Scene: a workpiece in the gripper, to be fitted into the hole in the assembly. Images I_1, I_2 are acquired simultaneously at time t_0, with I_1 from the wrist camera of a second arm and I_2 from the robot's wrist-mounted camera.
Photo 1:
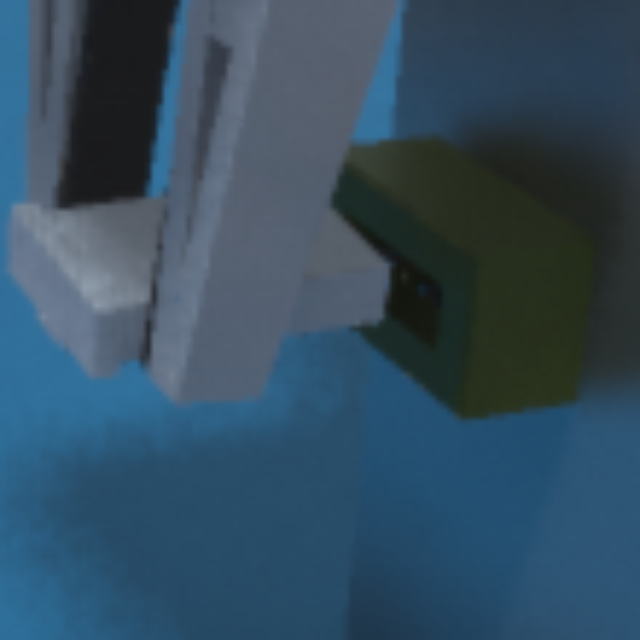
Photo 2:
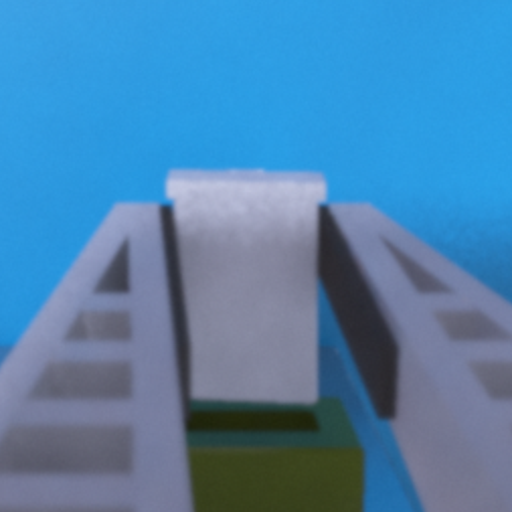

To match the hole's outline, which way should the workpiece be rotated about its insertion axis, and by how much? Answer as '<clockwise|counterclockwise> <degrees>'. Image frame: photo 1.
counterclockwise 6
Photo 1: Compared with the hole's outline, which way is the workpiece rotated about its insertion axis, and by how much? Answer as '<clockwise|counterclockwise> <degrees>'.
clockwise 6
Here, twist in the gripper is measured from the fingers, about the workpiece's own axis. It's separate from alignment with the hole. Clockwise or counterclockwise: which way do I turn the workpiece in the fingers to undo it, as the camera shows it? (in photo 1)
counterclockwise
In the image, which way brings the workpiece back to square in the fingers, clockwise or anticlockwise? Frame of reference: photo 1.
anticlockwise
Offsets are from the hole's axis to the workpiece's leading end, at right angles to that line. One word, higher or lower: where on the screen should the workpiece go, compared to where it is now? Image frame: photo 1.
lower
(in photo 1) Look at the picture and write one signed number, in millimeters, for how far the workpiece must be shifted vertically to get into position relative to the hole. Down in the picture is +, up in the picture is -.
+3 mm
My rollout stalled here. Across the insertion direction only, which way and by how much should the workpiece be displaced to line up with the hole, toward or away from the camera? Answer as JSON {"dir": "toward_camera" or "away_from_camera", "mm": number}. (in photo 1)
{"dir": "away_from_camera", "mm": 2}
